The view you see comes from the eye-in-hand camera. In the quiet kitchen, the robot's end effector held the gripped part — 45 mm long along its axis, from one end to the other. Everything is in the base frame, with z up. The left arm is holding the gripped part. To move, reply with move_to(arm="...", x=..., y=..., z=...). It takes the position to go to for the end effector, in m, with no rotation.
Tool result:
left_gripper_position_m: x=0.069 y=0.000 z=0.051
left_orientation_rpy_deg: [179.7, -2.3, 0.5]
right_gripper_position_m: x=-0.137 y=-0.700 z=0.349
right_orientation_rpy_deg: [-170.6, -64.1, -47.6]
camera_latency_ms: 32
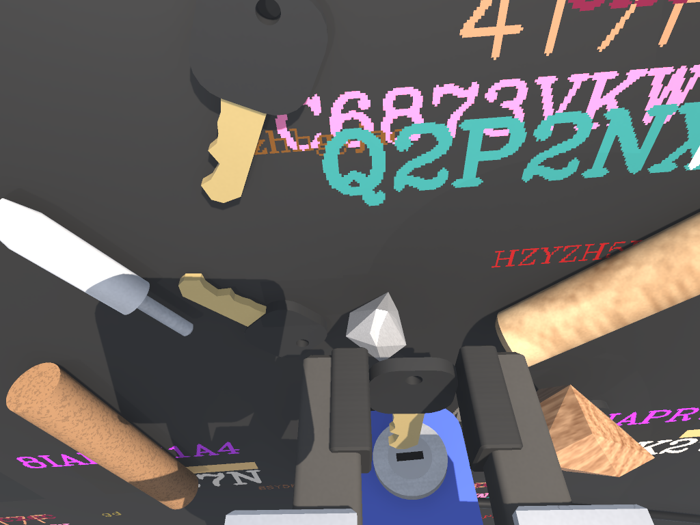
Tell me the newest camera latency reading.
32 ms
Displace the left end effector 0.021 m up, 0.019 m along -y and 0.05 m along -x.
move_to(arm="left", x=0.019, y=-0.019, z=0.072)
